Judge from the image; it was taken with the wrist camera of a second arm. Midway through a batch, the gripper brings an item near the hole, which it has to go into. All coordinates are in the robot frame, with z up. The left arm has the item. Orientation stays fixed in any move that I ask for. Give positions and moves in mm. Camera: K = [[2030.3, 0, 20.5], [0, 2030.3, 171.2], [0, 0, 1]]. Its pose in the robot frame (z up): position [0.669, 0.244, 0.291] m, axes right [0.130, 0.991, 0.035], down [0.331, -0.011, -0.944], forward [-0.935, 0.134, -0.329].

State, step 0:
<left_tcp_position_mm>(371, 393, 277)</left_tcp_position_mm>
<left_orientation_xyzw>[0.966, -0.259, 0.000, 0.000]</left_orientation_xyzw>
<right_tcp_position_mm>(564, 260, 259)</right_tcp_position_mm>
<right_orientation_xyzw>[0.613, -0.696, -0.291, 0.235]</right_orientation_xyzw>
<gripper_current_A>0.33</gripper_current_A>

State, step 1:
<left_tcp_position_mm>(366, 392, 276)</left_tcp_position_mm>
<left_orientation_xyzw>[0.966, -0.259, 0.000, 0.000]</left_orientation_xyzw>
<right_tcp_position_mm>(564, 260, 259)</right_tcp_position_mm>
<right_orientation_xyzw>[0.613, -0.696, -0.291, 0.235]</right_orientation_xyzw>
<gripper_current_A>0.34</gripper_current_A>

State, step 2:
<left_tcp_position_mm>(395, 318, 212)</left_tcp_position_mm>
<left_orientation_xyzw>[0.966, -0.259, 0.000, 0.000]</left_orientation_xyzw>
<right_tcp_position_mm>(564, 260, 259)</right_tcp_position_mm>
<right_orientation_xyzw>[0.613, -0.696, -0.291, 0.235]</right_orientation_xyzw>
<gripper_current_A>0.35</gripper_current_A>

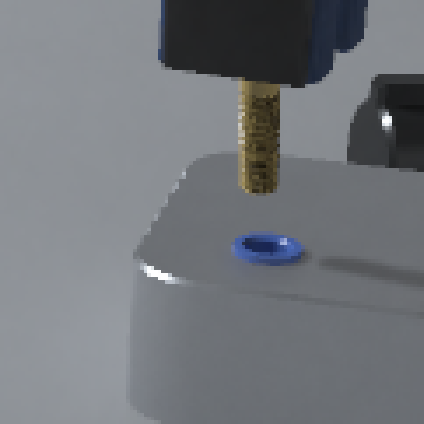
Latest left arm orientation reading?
[0.966, -0.259, 0.000, 0.000]
